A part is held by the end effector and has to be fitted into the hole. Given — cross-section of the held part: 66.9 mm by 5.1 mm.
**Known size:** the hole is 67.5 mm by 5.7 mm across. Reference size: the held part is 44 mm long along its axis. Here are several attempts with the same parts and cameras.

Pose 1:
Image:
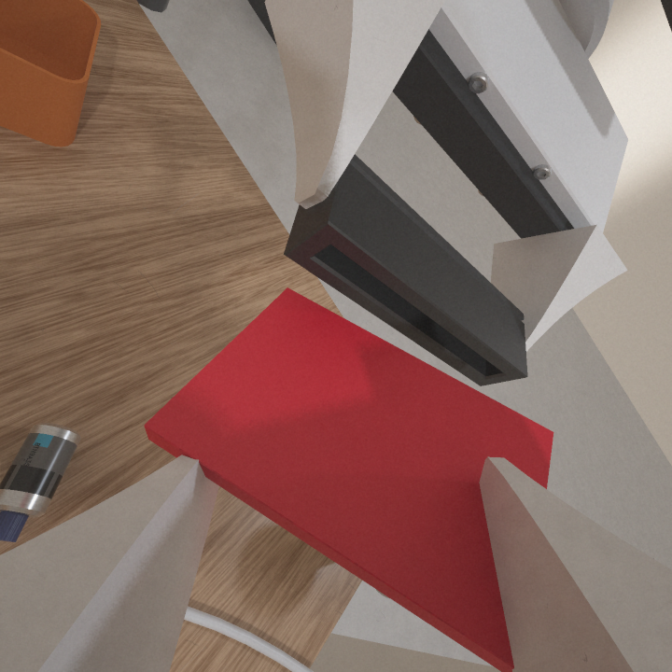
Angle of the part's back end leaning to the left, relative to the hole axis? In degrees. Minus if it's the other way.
15.3
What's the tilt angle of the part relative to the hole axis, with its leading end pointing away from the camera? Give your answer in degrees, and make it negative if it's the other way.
19.1
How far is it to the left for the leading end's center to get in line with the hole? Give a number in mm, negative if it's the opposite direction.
-2.7
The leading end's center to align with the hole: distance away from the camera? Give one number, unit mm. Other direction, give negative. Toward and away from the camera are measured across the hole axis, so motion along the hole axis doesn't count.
4.0
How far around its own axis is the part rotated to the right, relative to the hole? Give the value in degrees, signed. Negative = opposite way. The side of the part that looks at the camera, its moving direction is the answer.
-33.3
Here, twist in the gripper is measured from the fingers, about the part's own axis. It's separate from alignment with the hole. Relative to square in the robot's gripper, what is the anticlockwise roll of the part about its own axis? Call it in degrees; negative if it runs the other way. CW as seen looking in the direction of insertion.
-13.9
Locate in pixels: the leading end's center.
[409, 361]
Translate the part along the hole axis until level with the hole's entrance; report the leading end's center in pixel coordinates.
[413, 316]

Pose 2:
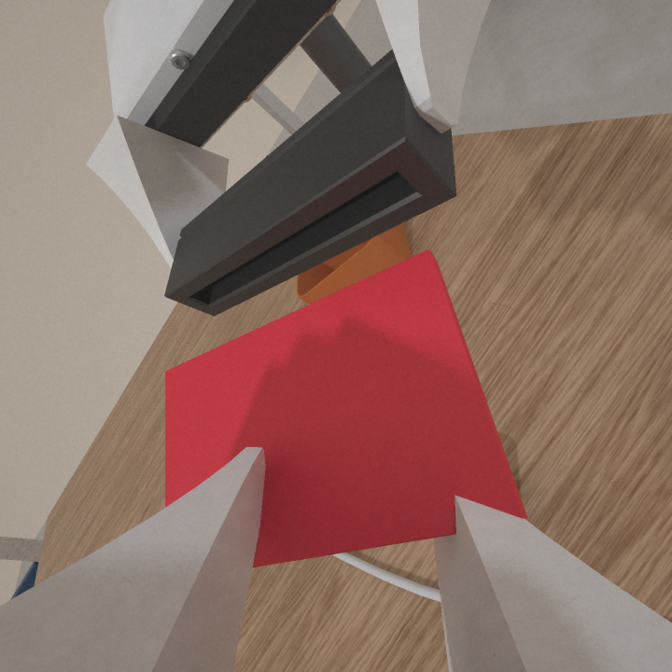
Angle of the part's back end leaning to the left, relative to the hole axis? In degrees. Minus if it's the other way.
-12.9
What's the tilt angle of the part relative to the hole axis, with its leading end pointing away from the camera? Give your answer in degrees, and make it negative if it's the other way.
4.7
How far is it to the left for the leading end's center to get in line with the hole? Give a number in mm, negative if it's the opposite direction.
3.2
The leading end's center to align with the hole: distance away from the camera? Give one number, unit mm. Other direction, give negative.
-2.5
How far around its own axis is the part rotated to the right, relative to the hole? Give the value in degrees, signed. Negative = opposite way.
13.4
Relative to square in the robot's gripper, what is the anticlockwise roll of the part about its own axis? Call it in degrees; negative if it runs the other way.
28.5
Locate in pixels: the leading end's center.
[283, 322]
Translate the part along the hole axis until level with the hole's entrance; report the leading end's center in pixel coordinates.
[290, 267]
